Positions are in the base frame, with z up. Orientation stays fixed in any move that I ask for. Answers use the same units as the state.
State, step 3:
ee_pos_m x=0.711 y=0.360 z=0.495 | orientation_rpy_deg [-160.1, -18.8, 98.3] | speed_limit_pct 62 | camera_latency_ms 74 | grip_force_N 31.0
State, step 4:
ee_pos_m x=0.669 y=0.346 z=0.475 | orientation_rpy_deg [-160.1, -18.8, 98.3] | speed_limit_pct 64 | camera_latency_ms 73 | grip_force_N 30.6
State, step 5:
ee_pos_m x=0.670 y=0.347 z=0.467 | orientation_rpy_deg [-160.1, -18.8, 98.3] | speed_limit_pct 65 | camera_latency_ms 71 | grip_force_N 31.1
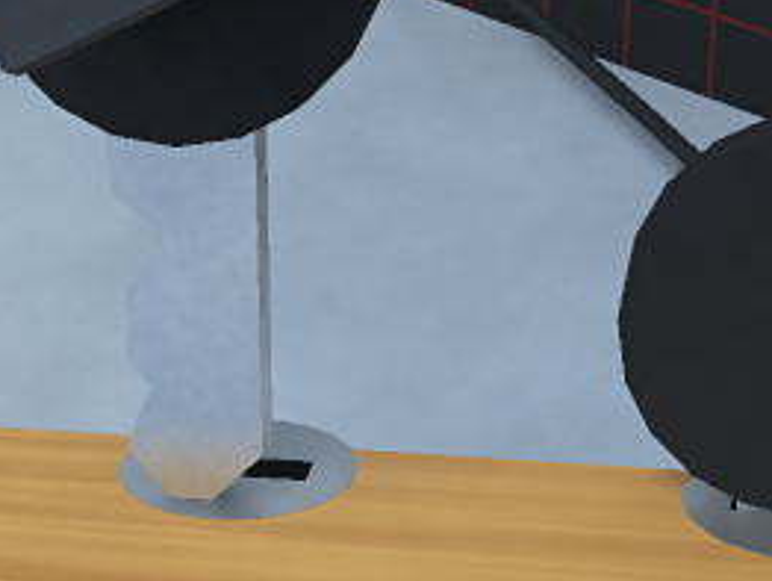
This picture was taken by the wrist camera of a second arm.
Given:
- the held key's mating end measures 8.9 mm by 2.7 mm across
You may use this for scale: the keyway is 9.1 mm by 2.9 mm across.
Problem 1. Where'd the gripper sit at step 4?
x=0.669 y=0.346 z=0.475
